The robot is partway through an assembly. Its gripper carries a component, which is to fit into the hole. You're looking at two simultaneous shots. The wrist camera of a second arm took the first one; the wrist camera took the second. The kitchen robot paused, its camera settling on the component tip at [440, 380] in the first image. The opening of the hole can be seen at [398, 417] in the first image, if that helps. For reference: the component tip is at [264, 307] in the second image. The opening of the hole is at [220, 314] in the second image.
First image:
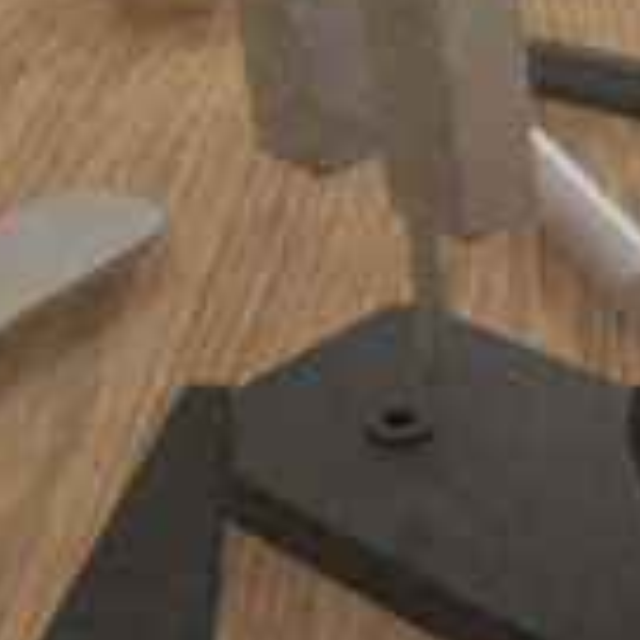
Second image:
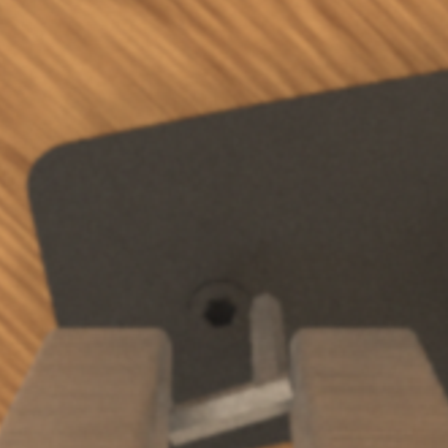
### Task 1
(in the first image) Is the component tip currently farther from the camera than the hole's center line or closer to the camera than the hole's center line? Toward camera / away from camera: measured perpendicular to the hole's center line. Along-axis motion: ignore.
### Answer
Closer

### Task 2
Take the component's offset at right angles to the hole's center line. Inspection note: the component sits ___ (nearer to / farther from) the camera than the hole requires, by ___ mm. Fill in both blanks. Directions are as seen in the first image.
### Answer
Nearer to, 3 mm

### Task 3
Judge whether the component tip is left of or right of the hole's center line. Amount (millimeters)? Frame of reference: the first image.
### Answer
5 mm right

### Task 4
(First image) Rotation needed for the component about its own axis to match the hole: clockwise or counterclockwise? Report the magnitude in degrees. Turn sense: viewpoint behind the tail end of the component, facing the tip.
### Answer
6.8° clockwise

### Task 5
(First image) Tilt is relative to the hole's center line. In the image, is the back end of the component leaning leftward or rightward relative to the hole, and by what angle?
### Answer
Leftward, 6.1°

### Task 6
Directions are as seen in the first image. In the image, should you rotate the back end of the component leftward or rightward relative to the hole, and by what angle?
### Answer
Rightward, 6.1°
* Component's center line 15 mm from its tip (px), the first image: [427, 275]
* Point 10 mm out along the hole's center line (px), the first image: [398, 350]
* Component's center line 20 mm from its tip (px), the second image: [269, 355]
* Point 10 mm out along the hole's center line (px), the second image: [224, 329]
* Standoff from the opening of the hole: 7 mm
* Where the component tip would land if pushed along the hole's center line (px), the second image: [260, 296]
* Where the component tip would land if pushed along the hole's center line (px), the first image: [439, 429]
